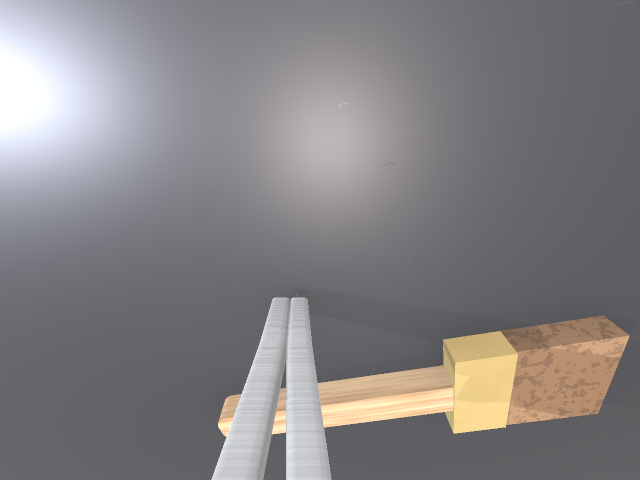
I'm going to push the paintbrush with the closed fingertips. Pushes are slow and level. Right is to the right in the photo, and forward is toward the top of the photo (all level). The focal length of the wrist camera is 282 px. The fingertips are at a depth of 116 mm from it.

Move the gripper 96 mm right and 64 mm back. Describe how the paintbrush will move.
It slides along with almost no turn.

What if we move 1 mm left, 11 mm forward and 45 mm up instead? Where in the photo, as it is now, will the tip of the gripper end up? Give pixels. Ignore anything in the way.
(267, 391)
